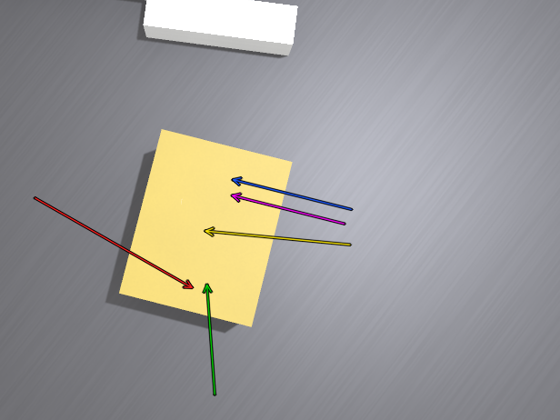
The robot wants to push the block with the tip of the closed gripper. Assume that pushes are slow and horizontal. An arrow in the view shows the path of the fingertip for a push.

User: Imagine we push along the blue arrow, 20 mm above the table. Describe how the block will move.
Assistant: It slides, and turns counterclockwise by about 35° (seen from above).
